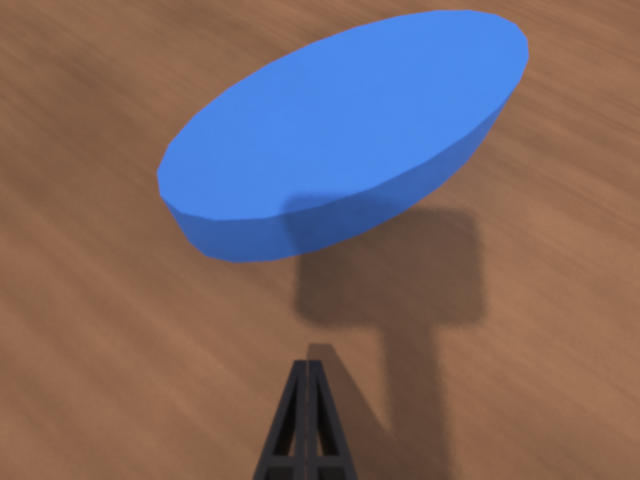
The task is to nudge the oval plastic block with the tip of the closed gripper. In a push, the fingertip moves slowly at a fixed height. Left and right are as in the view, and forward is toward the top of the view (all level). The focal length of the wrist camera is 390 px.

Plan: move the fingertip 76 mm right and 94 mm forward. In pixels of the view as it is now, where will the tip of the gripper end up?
[519, 110]

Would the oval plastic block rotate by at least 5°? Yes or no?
No

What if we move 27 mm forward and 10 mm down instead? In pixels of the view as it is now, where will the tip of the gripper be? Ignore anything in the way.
[308, 293]

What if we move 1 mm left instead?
[305, 382]
